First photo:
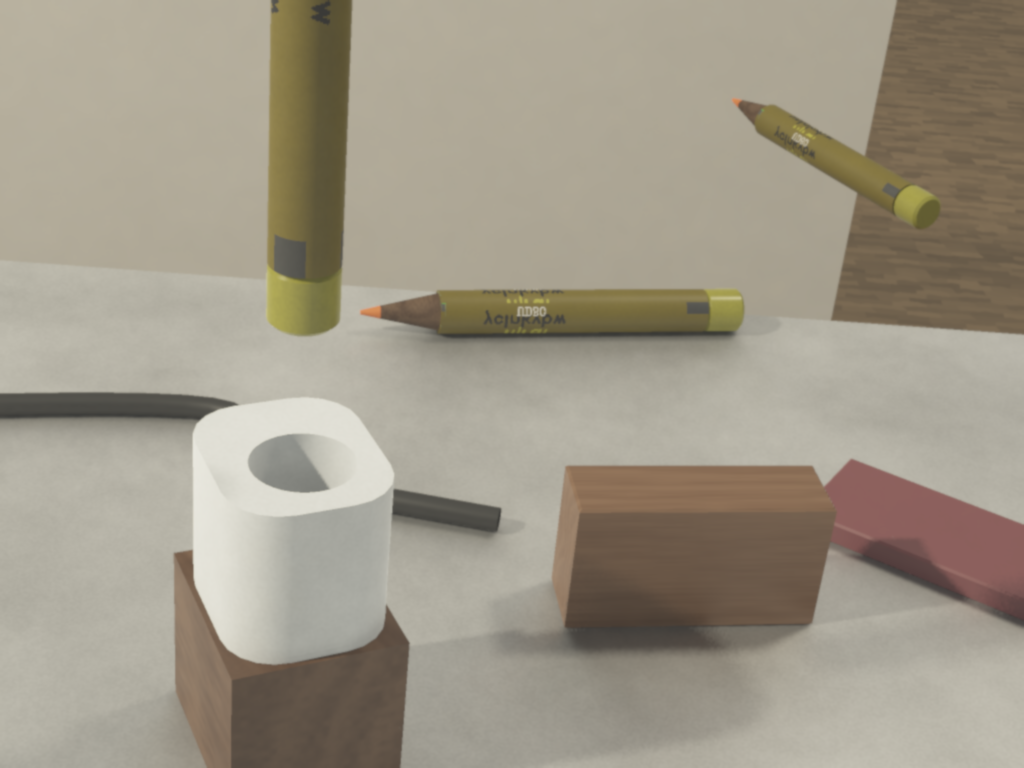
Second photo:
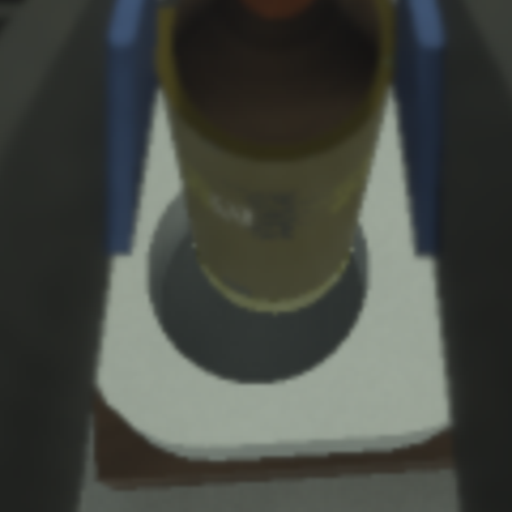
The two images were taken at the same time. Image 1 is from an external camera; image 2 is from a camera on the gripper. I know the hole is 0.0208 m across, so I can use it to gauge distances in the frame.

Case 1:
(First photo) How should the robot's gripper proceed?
It's lined up and straight, so slide it straight in.
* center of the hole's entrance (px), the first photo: (303, 462)
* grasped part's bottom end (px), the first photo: (303, 321)
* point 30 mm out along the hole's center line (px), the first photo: (307, 322)
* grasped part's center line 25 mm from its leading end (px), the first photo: (306, 194)
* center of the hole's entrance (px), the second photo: (258, 269)
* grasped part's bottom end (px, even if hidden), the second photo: (273, 232)
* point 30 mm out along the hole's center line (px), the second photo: (253, 235)
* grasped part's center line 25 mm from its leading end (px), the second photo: (274, 196)
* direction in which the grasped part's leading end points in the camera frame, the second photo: [-0.05, 0.31, 0.95]
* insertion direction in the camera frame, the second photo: [-0.04, 0.30, 0.95]
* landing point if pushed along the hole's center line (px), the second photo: (276, 265)
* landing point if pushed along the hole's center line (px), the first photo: (299, 457)
